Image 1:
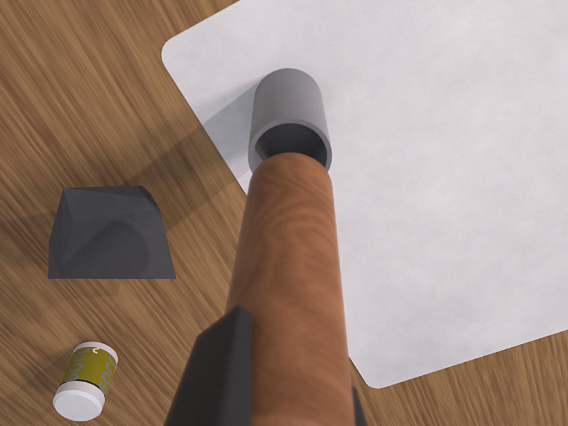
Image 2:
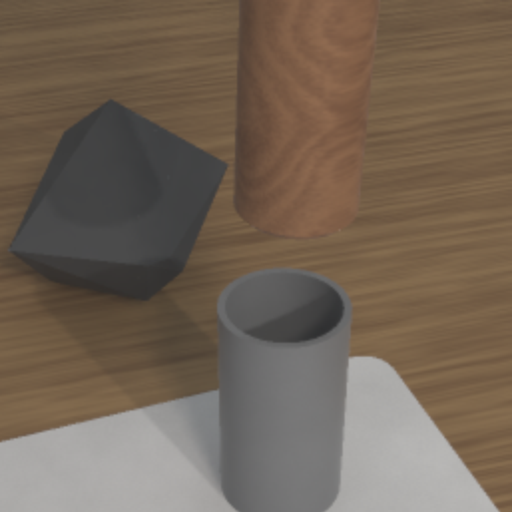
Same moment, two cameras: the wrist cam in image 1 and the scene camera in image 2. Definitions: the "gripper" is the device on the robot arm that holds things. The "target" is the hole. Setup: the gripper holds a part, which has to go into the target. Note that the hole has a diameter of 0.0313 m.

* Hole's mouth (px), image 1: (289,157)
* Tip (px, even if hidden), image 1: (290,188)
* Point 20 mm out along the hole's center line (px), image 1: (290,181)
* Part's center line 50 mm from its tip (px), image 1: (286,271)
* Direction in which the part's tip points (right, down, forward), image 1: [0.04, -0.52, 0.85]
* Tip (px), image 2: (295,211)
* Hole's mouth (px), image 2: (284,306)
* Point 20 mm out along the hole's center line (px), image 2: (286,241)
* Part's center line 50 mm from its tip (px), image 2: (308,10)
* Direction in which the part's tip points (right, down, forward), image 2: [-0.06, 0.75, 0.66]
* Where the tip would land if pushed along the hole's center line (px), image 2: (292,306)
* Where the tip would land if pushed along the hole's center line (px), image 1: (289,153)
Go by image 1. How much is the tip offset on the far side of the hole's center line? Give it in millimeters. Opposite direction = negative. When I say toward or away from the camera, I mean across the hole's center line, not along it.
-2
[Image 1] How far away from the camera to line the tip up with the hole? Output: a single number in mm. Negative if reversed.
2
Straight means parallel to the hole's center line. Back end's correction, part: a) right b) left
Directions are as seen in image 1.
a
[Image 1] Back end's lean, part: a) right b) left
b
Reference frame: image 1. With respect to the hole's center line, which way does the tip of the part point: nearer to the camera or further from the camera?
Further
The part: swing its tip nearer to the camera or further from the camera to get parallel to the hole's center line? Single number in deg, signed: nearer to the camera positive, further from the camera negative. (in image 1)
1.8
